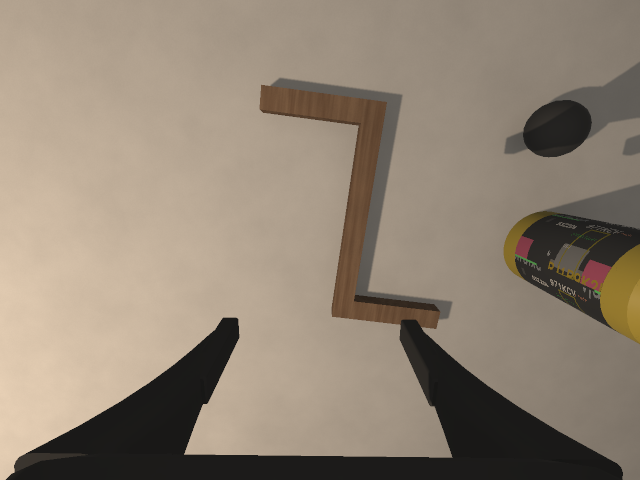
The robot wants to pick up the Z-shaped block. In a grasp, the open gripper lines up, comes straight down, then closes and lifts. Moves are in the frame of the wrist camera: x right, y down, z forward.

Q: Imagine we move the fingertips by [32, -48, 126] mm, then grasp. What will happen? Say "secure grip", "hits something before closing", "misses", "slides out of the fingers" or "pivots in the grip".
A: secure grip

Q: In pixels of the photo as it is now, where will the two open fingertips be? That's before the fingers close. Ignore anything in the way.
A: [325, 216] and [397, 217]

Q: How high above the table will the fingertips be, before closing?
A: 10 mm

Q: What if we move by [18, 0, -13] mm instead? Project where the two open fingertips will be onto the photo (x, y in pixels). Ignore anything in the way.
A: [287, 341] and [472, 343]

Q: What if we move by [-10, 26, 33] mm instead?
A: [236, 363] and [358, 365]

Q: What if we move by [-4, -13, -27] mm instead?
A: [193, 308] and [411, 310]

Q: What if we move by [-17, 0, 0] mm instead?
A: [191, 327] and [351, 329]
